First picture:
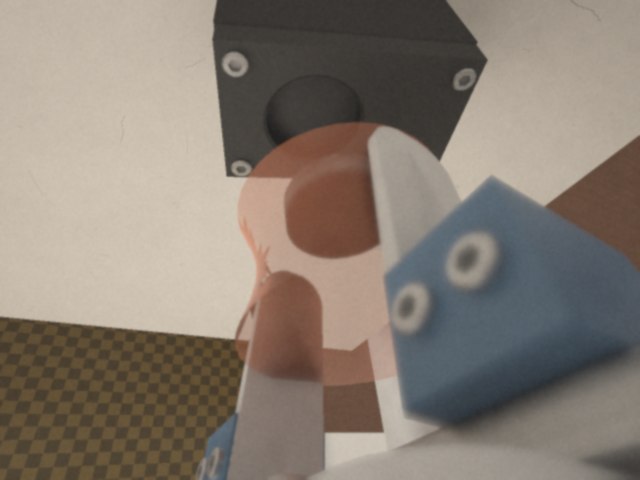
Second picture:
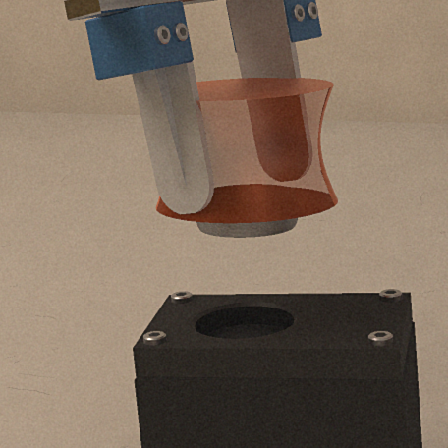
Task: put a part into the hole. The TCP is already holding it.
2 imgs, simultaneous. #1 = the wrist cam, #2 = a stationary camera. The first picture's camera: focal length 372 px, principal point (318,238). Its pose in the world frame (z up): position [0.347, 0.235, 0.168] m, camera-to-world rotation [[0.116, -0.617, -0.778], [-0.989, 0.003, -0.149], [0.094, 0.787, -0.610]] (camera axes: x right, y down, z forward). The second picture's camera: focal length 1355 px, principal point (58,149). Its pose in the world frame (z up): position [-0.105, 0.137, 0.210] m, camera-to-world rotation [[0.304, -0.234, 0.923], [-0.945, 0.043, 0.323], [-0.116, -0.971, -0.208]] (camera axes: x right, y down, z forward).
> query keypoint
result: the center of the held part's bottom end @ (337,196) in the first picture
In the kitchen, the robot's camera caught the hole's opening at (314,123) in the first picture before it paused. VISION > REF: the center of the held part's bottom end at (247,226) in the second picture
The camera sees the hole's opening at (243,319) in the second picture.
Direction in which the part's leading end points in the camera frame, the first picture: [-0.13, -0.74, 0.66]
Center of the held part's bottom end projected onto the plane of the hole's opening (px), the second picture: (255,322)
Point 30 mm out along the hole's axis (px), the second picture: (235,224)
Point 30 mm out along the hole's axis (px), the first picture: (323,190)
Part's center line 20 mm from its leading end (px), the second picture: (244,160)
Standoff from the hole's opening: 30 mm
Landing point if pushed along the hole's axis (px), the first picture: (325,129)
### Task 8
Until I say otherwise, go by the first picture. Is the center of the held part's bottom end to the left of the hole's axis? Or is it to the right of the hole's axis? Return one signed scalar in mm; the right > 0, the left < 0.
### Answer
3
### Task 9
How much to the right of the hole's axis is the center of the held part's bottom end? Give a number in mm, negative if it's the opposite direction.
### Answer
3
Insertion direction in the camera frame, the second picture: [0.12, 0.97, 0.21]
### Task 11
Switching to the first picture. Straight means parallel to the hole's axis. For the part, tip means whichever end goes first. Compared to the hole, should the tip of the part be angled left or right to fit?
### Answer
Right.
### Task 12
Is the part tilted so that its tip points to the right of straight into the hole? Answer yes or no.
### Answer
no
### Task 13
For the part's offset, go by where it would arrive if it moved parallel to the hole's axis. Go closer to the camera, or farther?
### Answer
Closer.
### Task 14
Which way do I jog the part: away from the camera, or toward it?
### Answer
toward
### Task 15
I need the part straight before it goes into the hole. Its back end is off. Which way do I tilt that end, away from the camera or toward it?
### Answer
Away from the camera.
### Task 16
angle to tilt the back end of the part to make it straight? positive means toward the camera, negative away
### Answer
-3°
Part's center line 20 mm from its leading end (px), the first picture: (351,252)
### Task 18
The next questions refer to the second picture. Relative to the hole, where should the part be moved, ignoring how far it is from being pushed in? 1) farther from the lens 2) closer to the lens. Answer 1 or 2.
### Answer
1
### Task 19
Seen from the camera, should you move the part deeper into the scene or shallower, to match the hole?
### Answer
Deeper
